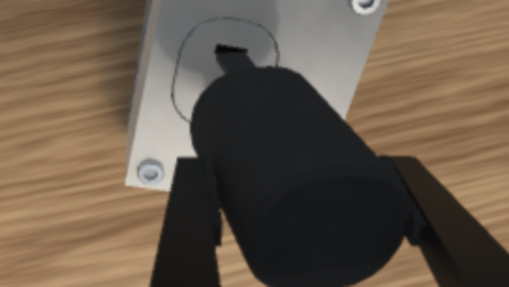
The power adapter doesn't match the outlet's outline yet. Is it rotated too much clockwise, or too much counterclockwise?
It's rotated too much counterclockwise.
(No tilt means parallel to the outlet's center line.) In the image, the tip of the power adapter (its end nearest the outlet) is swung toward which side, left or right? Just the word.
left
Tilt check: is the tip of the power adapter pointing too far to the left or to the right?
left
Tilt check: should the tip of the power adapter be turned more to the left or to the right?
right
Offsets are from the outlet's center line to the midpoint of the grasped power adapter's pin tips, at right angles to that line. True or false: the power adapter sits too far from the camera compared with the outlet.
False
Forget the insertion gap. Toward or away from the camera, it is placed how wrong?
Too much toward the camera
